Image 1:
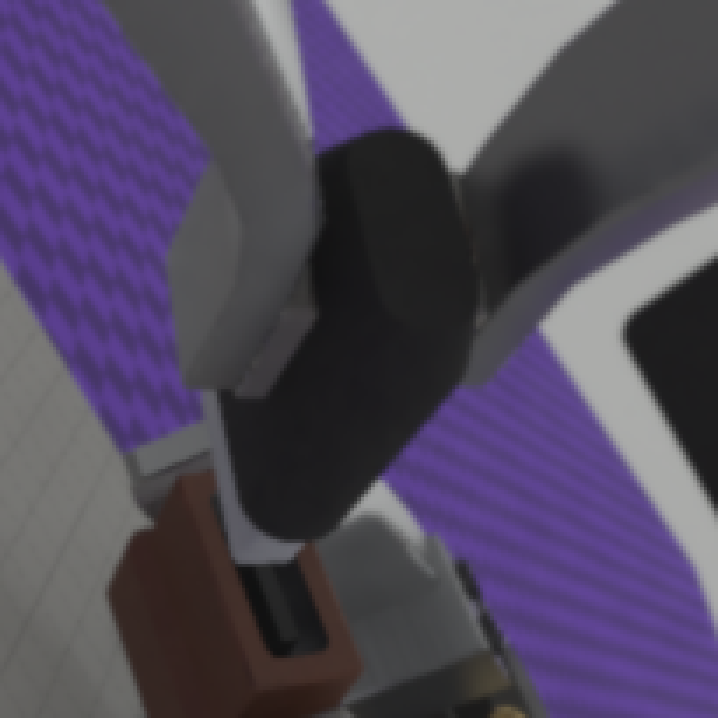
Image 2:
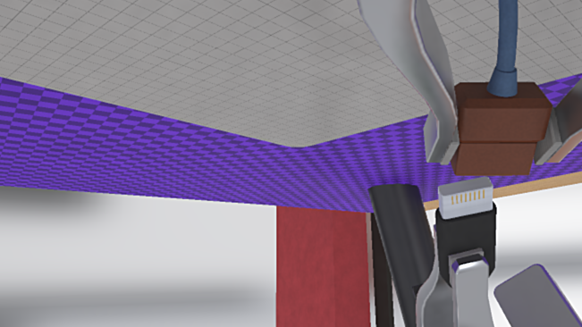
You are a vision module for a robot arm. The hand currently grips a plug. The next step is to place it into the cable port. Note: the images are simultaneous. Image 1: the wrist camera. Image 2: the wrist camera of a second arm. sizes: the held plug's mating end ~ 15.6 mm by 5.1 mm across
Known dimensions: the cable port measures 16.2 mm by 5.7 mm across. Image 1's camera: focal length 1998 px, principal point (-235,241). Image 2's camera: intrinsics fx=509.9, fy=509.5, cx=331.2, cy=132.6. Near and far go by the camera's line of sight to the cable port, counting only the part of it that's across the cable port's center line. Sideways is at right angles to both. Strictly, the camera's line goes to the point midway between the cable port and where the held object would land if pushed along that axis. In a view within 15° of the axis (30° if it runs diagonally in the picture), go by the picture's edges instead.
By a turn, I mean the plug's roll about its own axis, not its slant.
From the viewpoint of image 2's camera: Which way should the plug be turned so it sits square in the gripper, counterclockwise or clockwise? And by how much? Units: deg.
counterclockwise, 3°

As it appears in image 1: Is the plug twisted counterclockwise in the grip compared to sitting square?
yes
